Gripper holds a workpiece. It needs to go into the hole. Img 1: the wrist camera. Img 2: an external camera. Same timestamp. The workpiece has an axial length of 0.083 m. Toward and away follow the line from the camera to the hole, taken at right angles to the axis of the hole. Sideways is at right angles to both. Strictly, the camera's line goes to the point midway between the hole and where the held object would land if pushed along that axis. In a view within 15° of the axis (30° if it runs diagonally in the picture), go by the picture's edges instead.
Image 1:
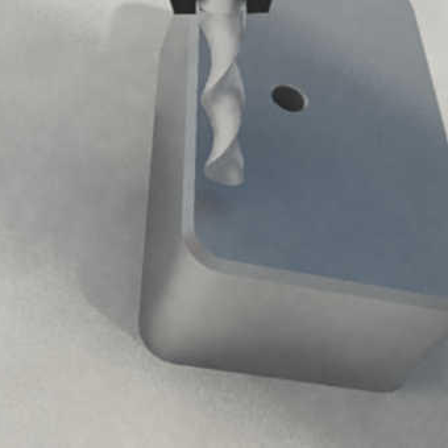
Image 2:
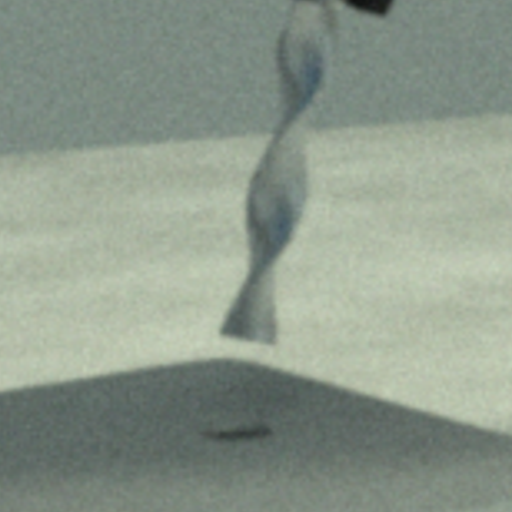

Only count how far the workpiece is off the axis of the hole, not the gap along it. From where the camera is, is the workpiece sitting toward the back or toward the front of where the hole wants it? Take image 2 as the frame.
back
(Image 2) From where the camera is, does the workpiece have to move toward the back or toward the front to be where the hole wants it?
front
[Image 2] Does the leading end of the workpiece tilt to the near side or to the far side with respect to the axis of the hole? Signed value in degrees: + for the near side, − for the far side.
9
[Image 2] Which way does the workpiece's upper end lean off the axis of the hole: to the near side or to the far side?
far side
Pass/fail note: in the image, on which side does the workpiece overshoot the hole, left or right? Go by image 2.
Right
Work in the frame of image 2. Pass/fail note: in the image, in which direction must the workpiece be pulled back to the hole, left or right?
Left
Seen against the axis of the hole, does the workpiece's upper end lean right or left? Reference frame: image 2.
right
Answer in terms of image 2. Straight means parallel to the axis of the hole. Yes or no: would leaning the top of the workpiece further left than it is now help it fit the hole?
yes
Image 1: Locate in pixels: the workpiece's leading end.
(223, 176)
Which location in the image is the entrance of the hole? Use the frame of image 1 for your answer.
(289, 96)
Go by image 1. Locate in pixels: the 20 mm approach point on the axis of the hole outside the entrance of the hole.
(320, 36)
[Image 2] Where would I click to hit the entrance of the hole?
(239, 431)
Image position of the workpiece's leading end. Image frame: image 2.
(247, 340)
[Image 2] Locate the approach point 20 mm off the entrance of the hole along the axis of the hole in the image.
(228, 272)
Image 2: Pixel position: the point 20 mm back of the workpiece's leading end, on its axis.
(277, 194)
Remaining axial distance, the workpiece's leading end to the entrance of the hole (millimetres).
4.8 mm
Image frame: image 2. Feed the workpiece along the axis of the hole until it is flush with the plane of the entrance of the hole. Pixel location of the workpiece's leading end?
(250, 375)
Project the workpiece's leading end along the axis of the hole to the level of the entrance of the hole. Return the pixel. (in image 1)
(217, 191)
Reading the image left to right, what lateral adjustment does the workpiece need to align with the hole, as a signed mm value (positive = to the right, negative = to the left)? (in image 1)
+5.0 mm
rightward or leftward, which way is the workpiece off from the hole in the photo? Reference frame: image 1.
leftward
